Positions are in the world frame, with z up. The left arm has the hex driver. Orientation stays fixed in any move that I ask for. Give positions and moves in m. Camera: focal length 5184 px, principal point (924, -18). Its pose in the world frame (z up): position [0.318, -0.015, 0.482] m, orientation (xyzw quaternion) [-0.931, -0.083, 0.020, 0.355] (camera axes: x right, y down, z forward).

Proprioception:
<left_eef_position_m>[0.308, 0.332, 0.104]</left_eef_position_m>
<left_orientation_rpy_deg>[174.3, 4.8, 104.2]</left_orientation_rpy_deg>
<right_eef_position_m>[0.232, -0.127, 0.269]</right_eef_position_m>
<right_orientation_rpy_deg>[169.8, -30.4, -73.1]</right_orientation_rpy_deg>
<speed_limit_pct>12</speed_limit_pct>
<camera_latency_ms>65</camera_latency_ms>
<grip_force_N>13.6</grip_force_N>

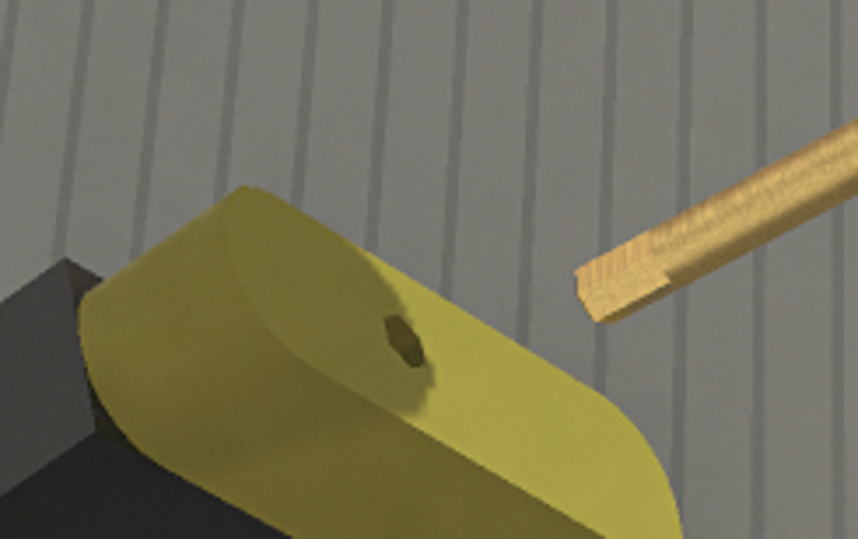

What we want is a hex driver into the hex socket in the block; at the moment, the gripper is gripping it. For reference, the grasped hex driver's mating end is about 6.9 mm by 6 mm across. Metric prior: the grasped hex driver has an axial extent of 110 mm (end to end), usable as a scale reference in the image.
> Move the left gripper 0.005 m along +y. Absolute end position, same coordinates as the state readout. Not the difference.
[0.308, 0.337, 0.104]

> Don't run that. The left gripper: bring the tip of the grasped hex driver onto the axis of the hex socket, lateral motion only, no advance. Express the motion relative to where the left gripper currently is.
[-0.005, 0.003, 0.005]
